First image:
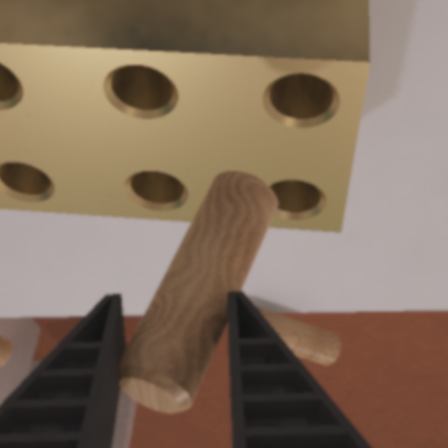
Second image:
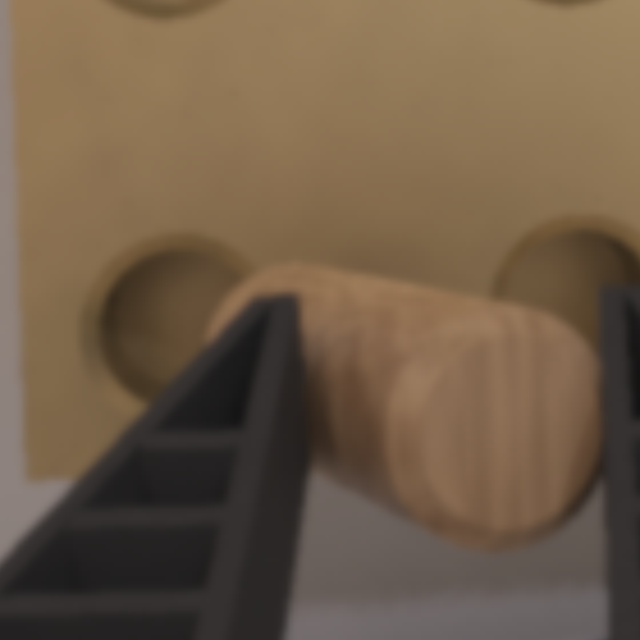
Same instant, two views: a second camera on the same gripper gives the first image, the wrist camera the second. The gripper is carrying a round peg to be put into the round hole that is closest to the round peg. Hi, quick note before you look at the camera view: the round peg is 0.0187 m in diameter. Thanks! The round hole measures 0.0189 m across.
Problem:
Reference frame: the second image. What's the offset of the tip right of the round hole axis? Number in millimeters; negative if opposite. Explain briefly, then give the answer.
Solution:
Tip at (290, 354), round hole at (179, 330)
Gap along the axis ≈ 34.3 mm
Pushed straight in, it lands at (291, 325)
Its miss has a component of 112.0 px right
Scale that way ≈ 8.67 px/mm
Offset = 112.0 / 8.67 = 12.9 mm
Answer: 12.9
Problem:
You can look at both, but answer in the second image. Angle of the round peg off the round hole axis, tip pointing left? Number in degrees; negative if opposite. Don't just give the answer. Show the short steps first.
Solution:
Tip at (290, 354)
50 mm back along its center line: (456, 412)
If it were straight, that would be at (289, 417)
The difference has a component of 167.3 px right
At about 12.61 px/mm, that's 167.3 / 12.61 = 13.3 mm
Its tail end leans asin(13.3 / 50) = 15° that way, so its tip points left
Answer: 15
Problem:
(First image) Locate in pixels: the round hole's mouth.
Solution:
(301, 101)
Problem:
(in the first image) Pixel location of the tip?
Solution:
(247, 189)
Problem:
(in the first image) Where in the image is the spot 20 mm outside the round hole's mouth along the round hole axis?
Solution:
(297, 153)
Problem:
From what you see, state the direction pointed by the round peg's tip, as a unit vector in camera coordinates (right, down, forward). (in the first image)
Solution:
[0.36, -0.74, 0.57]
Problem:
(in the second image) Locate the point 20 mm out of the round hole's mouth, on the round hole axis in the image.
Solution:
(169, 346)
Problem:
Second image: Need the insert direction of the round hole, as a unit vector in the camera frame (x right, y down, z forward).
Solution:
[-0.14, 0.04, 0.99]
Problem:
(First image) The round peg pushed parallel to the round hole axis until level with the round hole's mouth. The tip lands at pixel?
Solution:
(257, 98)
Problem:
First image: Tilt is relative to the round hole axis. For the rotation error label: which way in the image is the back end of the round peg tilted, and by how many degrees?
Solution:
Left, 15°
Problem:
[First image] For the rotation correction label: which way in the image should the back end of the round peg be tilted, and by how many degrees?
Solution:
Right, 15°
